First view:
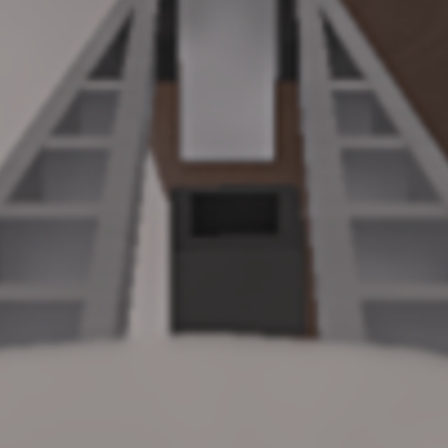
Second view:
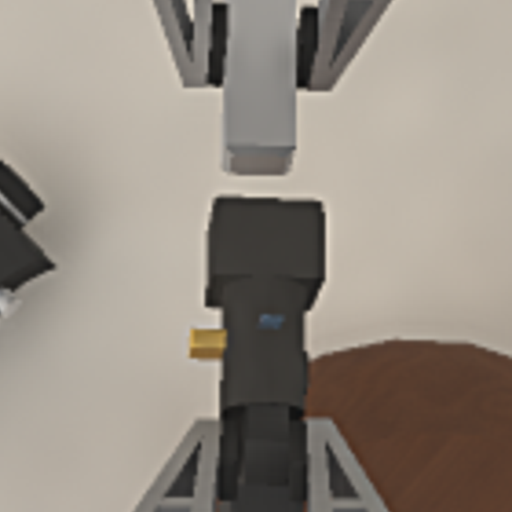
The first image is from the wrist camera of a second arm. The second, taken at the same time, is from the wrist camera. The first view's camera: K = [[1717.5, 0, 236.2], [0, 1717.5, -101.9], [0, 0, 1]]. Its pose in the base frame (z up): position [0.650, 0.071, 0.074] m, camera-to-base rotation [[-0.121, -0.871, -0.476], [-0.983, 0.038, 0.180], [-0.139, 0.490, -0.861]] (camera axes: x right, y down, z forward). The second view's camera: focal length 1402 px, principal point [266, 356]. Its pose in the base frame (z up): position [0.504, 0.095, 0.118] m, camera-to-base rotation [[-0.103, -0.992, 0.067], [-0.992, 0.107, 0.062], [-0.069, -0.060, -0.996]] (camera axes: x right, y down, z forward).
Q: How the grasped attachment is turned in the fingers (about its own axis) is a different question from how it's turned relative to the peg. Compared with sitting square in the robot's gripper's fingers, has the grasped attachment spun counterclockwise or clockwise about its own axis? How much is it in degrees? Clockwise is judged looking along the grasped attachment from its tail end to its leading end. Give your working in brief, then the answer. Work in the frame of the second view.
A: Across its leading end, its midline runs from [210, 214] to [317, 220]
Square in the fingers, that would run from [209, 217] to [318, 217]
So it's rolled about 6° clockwise
=> clockwise, 6°
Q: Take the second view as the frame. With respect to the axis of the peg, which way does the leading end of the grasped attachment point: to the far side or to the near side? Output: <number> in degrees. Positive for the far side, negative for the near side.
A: +3
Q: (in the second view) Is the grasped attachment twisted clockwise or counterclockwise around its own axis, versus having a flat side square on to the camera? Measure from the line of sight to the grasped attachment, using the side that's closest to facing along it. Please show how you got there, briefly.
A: Across its leading end, its midline runs from [210, 214] to [317, 220]
Square to the camera, that would run from [209, 216] to [318, 217]
So it's rolled about 6° clockwise
=> clockwise
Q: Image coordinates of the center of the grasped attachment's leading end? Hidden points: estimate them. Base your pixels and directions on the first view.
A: [235, 213]
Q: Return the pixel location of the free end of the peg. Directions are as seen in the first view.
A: [227, 145]
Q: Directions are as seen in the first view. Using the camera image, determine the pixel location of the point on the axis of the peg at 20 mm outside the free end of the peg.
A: [228, 308]
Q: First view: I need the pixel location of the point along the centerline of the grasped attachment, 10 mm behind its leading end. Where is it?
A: [235, 297]
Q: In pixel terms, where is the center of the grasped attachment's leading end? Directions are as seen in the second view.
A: [264, 217]
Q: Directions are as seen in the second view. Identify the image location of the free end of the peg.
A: [257, 165]
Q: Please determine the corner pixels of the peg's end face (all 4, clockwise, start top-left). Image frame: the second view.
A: [231, 154], [287, 156], [282, 176], [229, 174]
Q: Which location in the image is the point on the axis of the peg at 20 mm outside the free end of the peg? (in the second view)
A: [256, 310]
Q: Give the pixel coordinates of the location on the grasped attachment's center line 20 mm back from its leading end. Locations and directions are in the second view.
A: [262, 363]
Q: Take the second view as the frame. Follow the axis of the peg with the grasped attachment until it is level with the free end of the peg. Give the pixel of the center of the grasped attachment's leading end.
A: [264, 163]
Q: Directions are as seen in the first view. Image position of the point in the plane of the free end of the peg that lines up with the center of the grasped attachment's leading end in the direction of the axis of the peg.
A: [235, 149]
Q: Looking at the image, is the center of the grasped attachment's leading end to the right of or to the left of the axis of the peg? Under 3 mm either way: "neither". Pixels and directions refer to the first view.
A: neither
